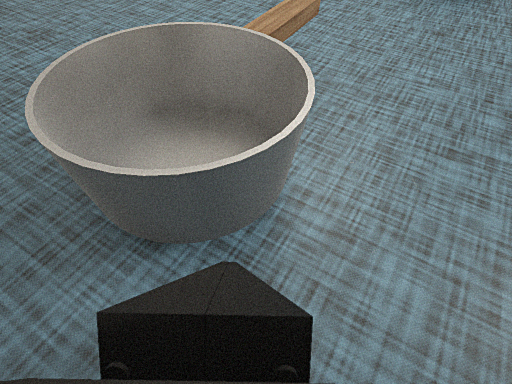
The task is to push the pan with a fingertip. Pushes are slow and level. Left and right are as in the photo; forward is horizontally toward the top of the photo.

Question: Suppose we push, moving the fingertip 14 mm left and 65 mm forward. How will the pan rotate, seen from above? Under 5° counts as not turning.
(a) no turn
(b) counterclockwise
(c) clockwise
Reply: a

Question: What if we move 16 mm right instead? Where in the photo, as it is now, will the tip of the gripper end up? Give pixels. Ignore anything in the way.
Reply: [266, 279]
